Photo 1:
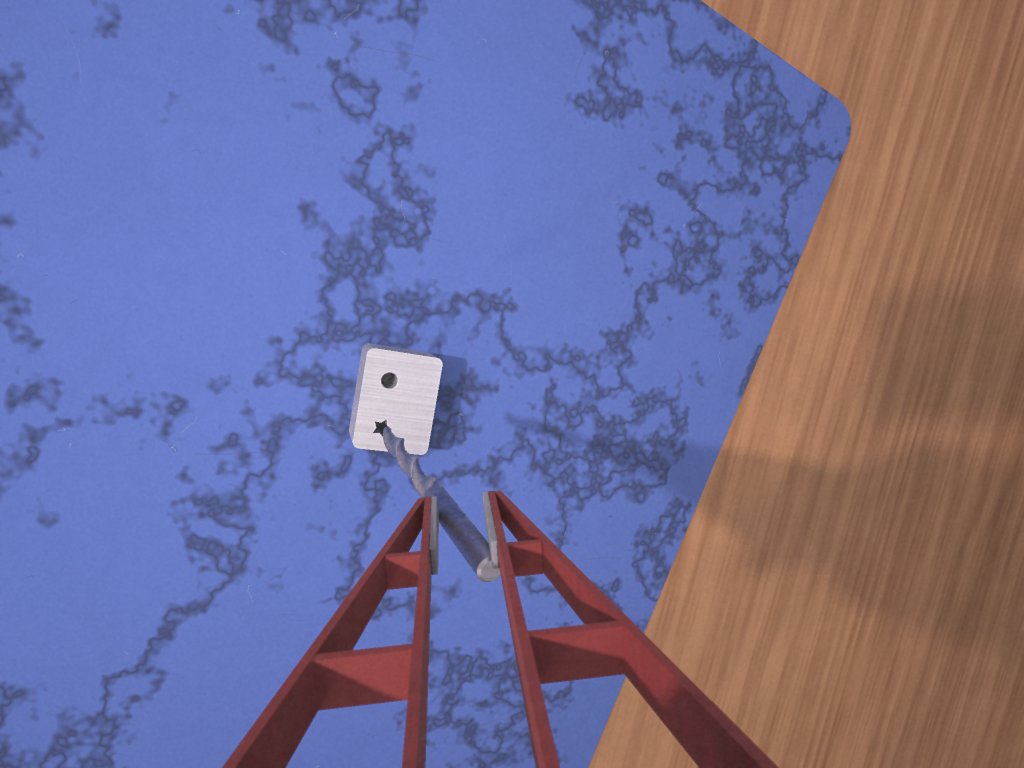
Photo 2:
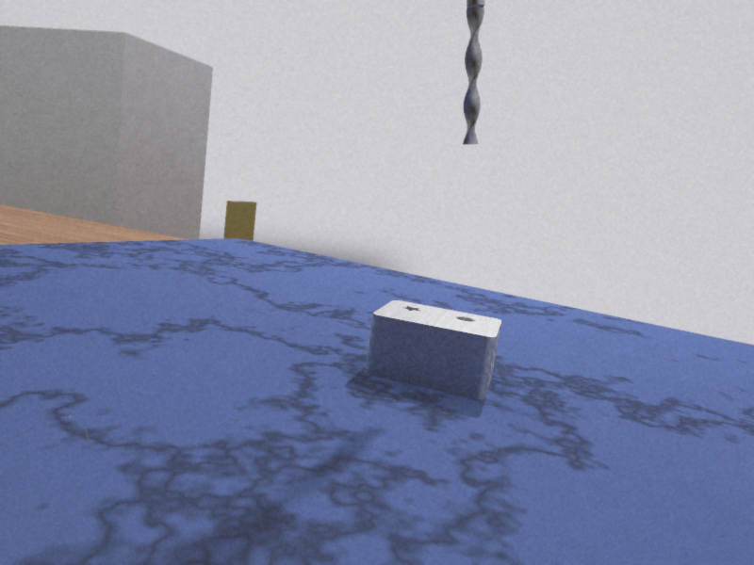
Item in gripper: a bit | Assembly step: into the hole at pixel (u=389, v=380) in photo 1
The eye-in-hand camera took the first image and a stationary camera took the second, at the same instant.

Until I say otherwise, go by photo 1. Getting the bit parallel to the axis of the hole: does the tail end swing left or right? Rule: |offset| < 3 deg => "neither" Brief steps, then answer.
Leading end at (388, 435)
50 mm back along its center line: (441, 503)
If it were straight, that would be at (415, 482)
The difference has a component of 25.8 px right
At about 4.04 px/mm, that's 25.8 / 4.04 = 6.4 mm
Its tail end leans asin(6.4 / 50) = 7° that way, so its leading end points left
Final answer: left
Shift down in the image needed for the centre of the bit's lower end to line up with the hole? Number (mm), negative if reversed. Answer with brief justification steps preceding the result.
Leading end at (388, 435), hole at (389, 380)
Gap along the axis ≈ 61.8 mm
Pushed straight in, it lands at (368, 399)
Its miss has a component of 17.8 px down in the image
Scale that way ≈ 2.4 px/mm
Offset = 17.8 / 2.4 = 7.4 mm
Final answer: -7.4
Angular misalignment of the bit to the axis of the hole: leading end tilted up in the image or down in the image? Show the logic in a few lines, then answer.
Leading end at (388, 435)
50 mm back along its center line: (441, 503)
If it were straight, that would be at (415, 482)
The difference has a component of 24.8 px down in the image
At about 3.9 px/mm, that's 24.8 / 3.9 = 6.4 mm
Its tail end leans asin(6.4 / 50) = 7° that way, so its leading end points up in the image
Final answer: up
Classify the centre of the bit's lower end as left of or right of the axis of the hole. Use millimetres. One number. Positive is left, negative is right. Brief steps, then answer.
Leading end at (388, 435), hole at (389, 380)
Gap along the axis ≈ 61.8 mm
Pushed straight in, it lands at (368, 399)
Its miss has a component of 21.4 px left
Scale that way ≈ 2.47 px/mm
Offset = 21.4 / 2.47 = 8.7 mm
Final answer: 8.7
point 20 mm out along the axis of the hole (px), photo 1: (396, 388)
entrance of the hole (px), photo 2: (465, 318)
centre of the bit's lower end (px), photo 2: (470, 144)
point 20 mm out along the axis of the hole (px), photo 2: (474, 264)
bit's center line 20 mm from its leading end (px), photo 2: (472, 85)
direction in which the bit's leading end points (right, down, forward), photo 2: [0.01, 0.96, 0.28]
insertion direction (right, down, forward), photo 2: [-0.13, 0.98, 0.17]
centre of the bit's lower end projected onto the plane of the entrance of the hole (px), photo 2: (444, 310)
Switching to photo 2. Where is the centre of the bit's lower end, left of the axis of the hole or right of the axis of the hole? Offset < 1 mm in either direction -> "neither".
left
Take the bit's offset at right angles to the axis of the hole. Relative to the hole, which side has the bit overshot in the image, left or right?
Left
